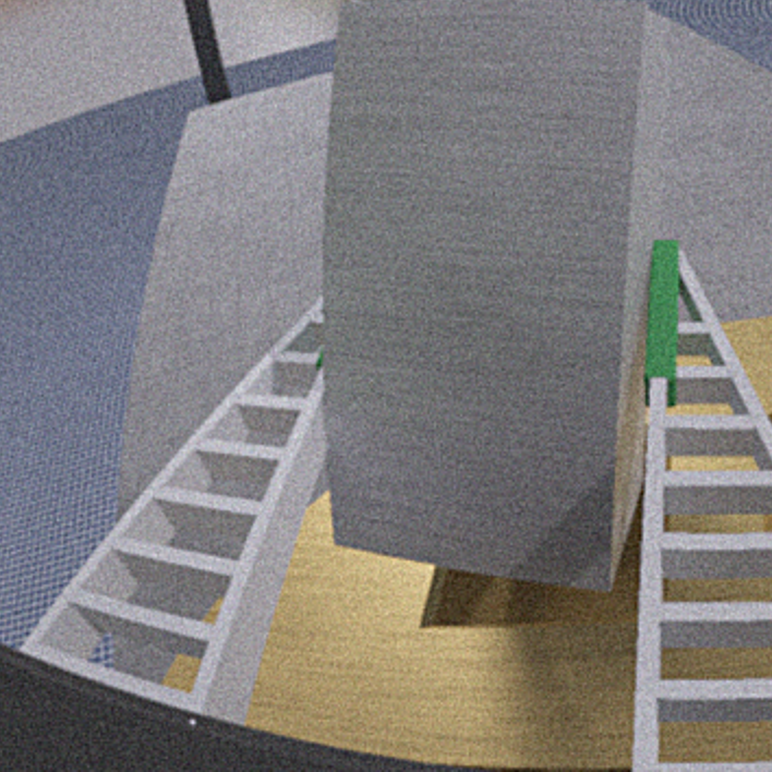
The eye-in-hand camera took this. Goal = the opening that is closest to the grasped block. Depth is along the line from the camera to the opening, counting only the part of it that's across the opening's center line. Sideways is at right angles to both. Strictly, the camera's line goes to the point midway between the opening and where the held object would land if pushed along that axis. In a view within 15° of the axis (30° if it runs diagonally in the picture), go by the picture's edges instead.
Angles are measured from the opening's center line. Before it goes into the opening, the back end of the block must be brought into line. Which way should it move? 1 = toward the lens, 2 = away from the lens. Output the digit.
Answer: 1
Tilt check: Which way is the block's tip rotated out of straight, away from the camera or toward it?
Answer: The tip is rotated 17° toward the camera.
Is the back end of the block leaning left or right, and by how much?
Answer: Right, 28°
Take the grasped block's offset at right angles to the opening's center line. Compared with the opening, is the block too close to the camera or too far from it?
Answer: Too close
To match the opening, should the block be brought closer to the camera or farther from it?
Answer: Farther
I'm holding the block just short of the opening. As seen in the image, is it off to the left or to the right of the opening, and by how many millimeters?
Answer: To the left, 7.4 mm
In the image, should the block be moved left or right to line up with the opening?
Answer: Right
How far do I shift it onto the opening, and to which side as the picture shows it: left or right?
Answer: 7.4 mm to the right
